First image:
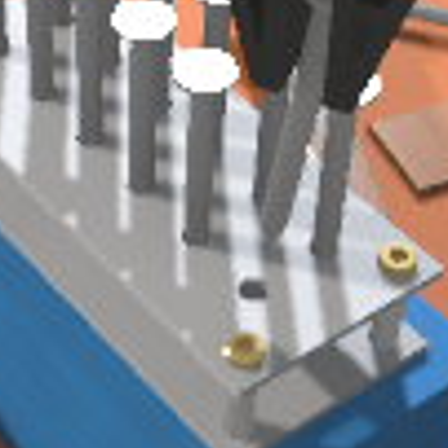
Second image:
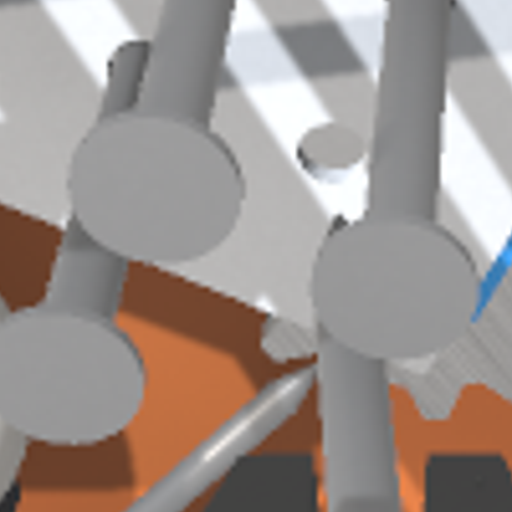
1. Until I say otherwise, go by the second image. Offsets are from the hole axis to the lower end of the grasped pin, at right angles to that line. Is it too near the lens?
Yes
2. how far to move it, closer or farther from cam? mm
farther, 1 mm
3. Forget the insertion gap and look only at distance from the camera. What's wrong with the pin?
Too close to the camera.
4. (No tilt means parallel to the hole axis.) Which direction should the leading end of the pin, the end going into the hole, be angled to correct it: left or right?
right
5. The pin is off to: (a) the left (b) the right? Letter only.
b
